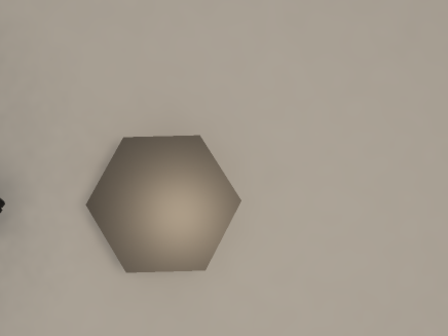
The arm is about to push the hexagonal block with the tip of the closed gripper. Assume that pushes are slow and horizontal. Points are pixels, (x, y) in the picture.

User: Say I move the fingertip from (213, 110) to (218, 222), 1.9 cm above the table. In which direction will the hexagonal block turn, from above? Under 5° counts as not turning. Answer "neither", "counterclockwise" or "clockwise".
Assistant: clockwise
